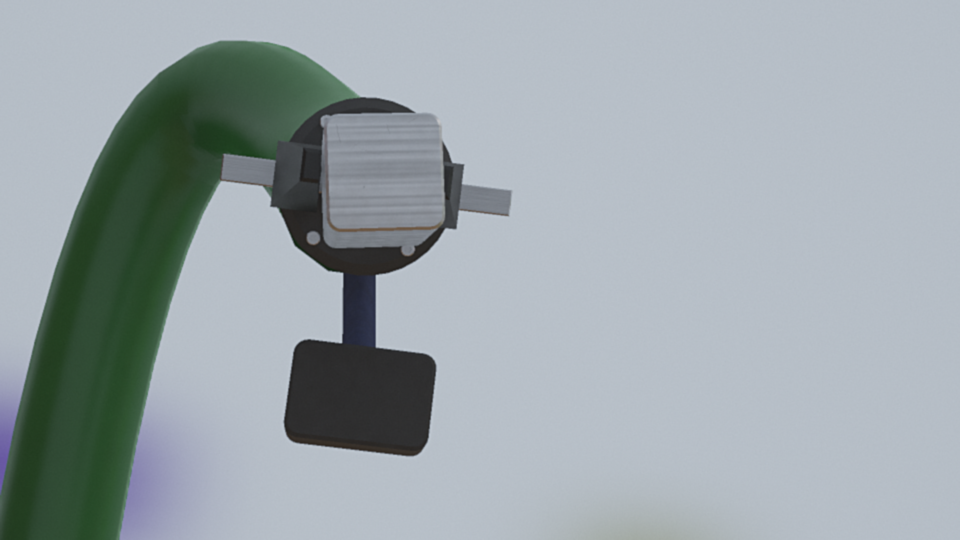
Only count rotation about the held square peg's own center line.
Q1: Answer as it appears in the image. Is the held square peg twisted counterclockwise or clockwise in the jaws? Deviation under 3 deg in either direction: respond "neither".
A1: counterclockwise
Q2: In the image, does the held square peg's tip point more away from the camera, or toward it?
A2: toward
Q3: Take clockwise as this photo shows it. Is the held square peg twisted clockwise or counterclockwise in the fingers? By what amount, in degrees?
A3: counterclockwise, 9 deg
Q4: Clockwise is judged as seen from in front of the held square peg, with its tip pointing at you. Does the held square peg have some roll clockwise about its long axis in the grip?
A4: no
